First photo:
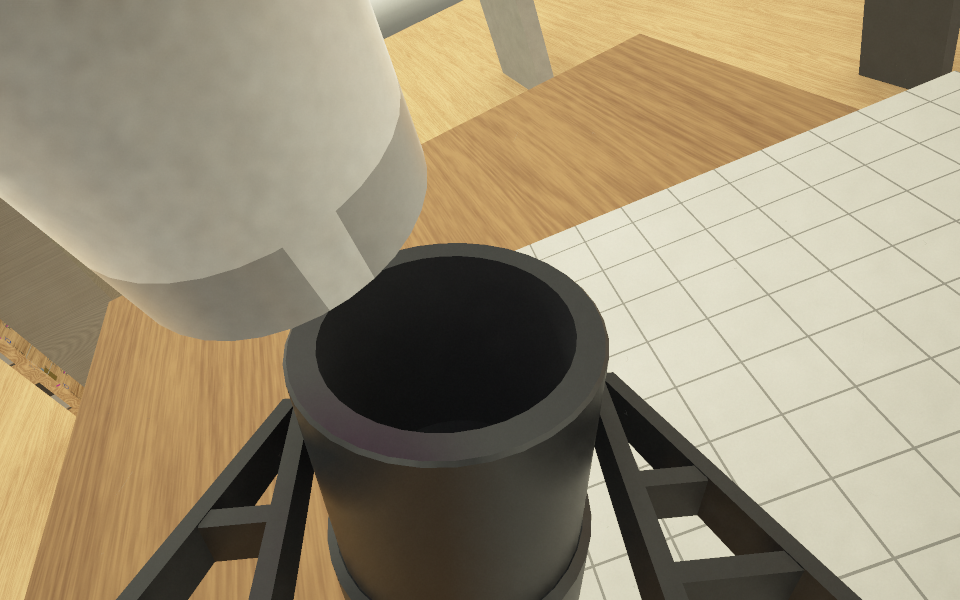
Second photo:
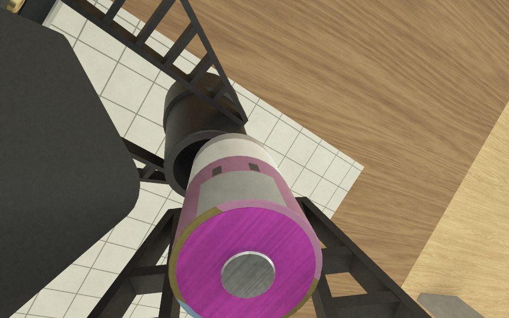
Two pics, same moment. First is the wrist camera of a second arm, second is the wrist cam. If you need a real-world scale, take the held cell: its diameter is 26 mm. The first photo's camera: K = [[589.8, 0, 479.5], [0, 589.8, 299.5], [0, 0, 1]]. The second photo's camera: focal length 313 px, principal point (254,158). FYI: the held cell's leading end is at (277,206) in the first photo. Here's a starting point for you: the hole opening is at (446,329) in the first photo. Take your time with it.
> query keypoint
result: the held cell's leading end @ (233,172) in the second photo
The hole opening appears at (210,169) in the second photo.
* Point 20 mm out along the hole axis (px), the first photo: (434,158)
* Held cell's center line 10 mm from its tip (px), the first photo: (210,110)
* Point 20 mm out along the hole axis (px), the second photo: (215,206)
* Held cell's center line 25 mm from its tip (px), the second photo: (238,206)
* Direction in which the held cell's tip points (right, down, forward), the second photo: [-0.11, -0.29, 0.95]
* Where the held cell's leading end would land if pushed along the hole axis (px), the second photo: (226,141)
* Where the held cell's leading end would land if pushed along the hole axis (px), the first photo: (319,361)

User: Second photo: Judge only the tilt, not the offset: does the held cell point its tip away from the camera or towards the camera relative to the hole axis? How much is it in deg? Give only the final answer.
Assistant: 20° away

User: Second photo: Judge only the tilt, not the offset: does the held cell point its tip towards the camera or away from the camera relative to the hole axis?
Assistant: Away

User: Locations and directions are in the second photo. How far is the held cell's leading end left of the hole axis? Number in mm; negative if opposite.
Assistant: -8

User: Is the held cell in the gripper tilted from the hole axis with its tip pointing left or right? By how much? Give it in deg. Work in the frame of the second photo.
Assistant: 2° right

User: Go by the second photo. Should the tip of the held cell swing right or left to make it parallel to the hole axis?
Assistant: Left

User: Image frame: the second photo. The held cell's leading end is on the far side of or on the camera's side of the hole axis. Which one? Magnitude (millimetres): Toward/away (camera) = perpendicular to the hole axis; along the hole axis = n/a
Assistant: 11 mm to the camera's side

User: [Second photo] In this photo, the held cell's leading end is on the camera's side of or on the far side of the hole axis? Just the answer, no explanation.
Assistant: Camera's side

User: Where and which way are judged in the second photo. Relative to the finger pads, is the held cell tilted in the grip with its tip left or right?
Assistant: Left

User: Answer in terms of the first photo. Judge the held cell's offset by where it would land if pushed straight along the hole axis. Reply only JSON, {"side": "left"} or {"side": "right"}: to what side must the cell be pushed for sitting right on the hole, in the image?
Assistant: {"side": "right"}

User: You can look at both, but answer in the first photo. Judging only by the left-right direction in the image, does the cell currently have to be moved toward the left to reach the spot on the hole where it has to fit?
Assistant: No

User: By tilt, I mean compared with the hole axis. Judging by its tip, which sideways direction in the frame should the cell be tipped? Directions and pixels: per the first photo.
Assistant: Left
